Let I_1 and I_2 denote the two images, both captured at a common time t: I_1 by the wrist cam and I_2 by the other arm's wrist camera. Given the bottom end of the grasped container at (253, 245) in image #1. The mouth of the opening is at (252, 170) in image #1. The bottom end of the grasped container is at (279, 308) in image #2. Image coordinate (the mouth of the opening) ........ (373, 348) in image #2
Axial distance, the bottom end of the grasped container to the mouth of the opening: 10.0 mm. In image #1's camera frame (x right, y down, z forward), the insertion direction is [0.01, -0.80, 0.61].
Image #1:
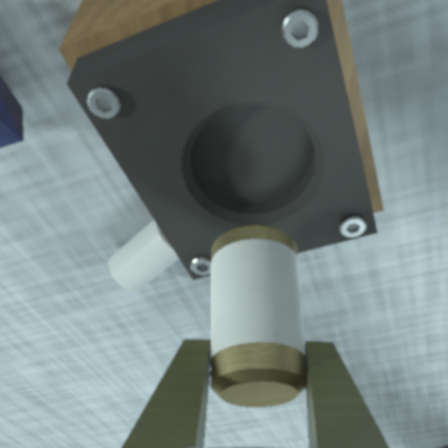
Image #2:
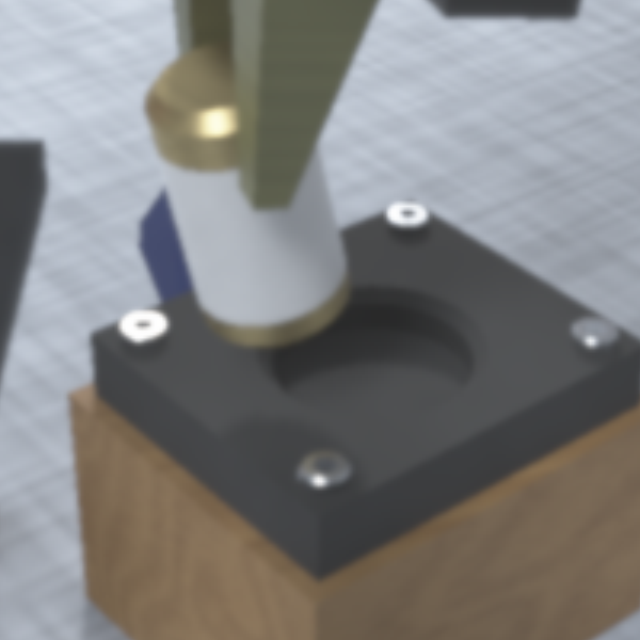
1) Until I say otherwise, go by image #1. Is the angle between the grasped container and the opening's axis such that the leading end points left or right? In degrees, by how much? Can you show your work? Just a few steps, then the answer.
Leading end at (253, 245)
30 mm back along its center line: (257, 362)
If it were straight, that would be at (254, 347)
The difference has a component of 3.9 px right
At about 4.83 px/mm, that's 3.9 / 4.83 = 0.8 mm
Its tail end leans asin(0.8 / 30) = 2° that way, so its leading end points left
Answer: 2 degrees left

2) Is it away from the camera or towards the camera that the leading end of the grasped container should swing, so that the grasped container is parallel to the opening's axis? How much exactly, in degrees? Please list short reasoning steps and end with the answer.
Leading end at (253, 245)
30 mm back along its center line: (257, 362)
If it were straight, that would be at (254, 347)
The difference has a component of 17.1 px away from the camera
At about 2.79 px/mm, that's 17.1 / 2.79 = 6.1 mm
Its tail end leans asin(6.1 / 30) = 12° that way, so its leading end points towards the camera
Answer: 12 degrees away

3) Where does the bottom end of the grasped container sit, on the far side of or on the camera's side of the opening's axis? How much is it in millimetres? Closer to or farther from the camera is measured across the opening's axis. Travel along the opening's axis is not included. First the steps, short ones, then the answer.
Image #1: leading end at (253, 245), opening at (252, 170)
Image #2: leading end at (279, 308), opening at (373, 348)
Let g be the gap along the axis, d the offset away from image #1's camera, and s the offset to the right in image #1
s ≈ 0.2 mm
In image #1 it looks 16.9 mm out along the axis: 0.58 g + 0.82 d = 16.9
In image #2 it looks 5.2 mm out along the axis: 0.82 g - 0.21 d - 0.53 s = 5.2
Solving: g = 9.9 mm, d = 13.6 mm
Answer: 13.6 mm to the far side

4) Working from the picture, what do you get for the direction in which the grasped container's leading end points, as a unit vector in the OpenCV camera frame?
[-0.02, -0.90, 0.43]

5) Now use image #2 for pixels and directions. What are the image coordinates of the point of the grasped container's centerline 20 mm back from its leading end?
(248, 189)

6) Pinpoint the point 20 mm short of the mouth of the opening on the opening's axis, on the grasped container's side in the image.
(375, 226)

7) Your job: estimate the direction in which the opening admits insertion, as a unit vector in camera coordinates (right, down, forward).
[-0.04, 0.85, 0.53]

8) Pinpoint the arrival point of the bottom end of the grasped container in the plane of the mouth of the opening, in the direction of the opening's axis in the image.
(280, 368)

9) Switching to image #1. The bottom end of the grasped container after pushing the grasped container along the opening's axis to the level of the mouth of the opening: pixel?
(253, 217)
